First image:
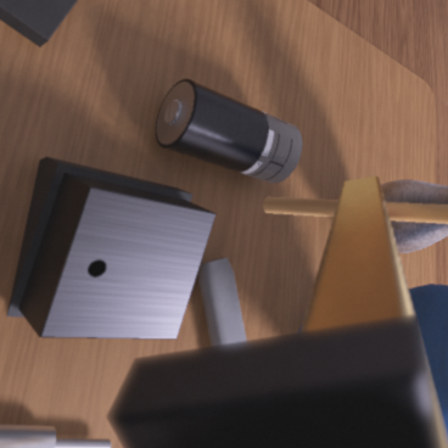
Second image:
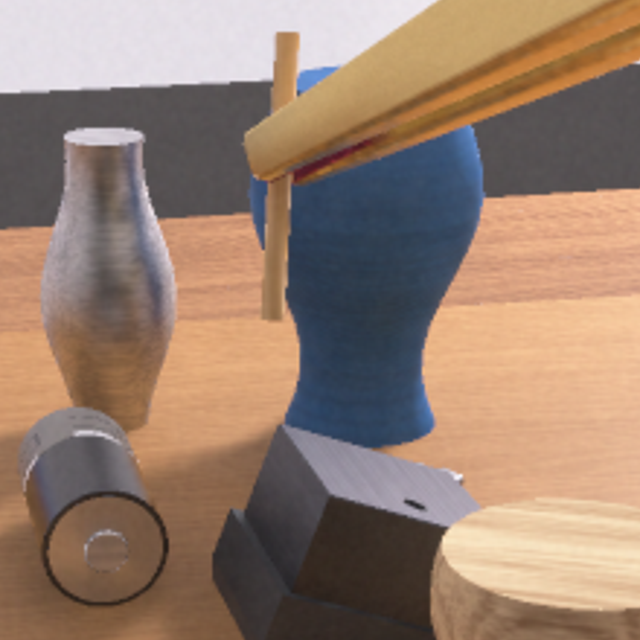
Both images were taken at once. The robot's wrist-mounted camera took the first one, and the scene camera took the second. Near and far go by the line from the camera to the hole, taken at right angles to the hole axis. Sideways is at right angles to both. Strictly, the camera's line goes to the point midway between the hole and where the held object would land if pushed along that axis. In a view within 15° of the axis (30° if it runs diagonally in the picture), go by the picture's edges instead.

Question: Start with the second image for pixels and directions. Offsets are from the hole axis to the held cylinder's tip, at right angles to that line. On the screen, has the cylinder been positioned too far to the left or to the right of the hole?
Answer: It has been positioned too far to the left.
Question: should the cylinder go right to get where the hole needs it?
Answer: yes
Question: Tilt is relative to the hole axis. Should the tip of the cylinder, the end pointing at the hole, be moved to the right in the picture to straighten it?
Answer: No
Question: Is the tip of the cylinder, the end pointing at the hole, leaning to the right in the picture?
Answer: Yes
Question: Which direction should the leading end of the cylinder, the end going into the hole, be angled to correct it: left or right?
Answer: left
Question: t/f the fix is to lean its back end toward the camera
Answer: true
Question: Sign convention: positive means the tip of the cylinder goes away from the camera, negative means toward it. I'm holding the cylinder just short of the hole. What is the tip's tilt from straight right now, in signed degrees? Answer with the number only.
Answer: -10.5
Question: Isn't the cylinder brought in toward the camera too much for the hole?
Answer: No
